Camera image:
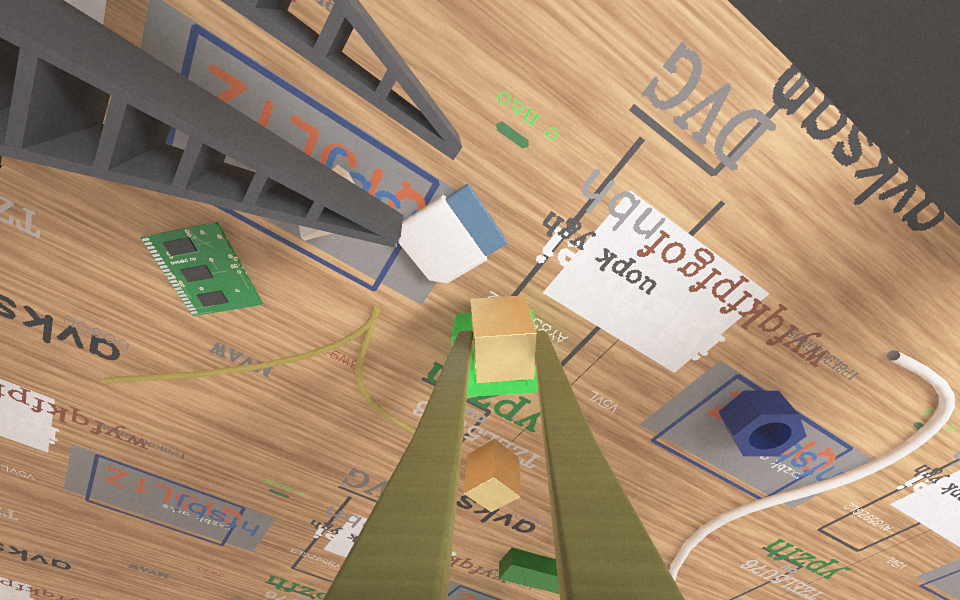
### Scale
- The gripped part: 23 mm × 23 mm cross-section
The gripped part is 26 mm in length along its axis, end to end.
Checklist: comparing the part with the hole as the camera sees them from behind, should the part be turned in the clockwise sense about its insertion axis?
No

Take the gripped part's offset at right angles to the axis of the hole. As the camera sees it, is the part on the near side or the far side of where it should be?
the near side

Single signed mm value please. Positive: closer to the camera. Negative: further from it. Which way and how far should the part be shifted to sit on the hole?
-28

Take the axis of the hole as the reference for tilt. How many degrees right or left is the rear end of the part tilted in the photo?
7° right.

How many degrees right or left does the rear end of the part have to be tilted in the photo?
7° left.
